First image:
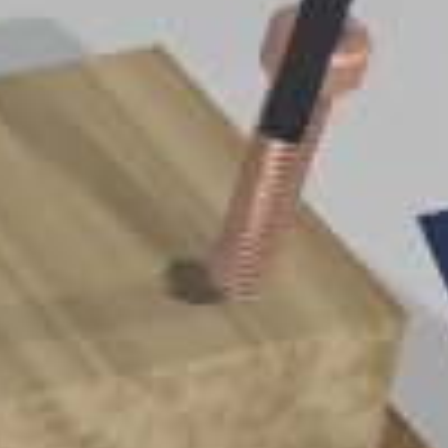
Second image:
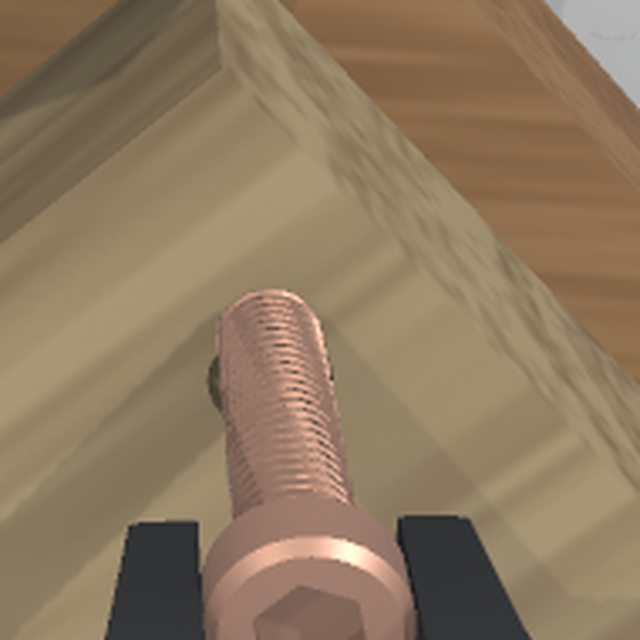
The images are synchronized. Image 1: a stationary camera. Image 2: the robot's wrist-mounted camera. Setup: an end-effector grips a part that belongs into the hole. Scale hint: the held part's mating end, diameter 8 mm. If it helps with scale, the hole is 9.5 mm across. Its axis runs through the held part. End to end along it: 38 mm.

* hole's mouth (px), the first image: [194, 281]
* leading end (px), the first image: [236, 280]
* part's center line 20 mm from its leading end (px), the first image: [280, 152]
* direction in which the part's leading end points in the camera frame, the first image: [-0.10, 0.73, 0.68]
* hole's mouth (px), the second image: [270, 380]
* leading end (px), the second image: [268, 334]
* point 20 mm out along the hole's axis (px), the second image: [288, 545]
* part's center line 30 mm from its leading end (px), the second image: [299, 558]
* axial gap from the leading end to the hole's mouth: 1.4 mm
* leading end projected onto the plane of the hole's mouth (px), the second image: [267, 324]
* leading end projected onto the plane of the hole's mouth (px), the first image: [234, 290]

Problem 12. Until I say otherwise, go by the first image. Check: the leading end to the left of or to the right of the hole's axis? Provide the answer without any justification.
right

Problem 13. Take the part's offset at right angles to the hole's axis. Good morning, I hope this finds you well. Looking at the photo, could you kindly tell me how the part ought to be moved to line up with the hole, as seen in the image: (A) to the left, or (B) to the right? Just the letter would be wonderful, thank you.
A

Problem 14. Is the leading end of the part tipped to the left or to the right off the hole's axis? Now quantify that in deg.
left, 5°

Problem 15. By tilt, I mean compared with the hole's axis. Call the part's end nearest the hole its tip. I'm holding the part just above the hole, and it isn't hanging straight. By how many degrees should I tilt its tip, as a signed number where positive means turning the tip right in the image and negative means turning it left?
5°
